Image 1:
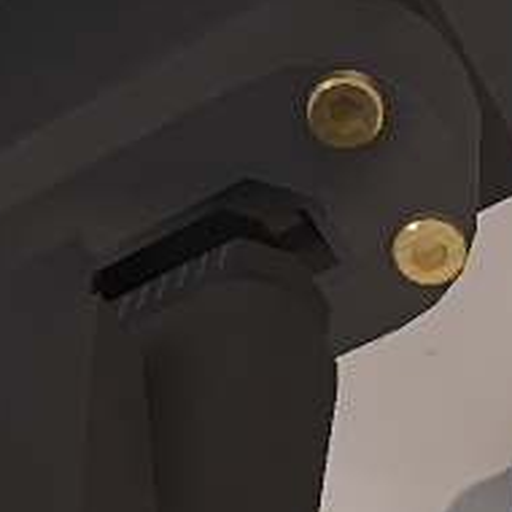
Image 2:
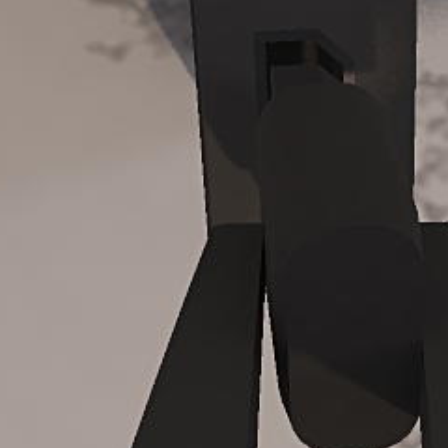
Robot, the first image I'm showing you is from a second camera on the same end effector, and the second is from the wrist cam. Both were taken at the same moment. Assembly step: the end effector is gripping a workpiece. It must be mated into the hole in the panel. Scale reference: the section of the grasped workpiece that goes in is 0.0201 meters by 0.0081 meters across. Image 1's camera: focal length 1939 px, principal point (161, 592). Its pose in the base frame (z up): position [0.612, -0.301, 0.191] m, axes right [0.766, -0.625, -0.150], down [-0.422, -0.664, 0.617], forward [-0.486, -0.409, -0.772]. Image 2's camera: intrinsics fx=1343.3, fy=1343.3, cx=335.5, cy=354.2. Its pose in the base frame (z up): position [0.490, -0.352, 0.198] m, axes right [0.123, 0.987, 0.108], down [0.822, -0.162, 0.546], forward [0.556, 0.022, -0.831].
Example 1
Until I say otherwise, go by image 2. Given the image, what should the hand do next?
It's lined up and straight, so push it straight in.
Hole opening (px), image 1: (198, 276)
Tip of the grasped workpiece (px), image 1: (187, 318)
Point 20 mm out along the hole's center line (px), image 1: (159, 419)
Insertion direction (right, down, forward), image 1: [0.15, -0.62, 0.77]
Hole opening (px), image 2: (306, 128)
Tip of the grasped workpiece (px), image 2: (312, 153)
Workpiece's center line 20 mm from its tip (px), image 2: (331, 242)
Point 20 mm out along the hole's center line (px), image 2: (325, 211)
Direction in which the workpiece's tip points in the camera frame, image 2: [-0.11, -0.55, 0.83]
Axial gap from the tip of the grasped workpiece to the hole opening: 6.4 mm
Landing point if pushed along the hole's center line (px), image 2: (306, 128)
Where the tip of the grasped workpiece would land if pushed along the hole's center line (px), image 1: (198, 276)
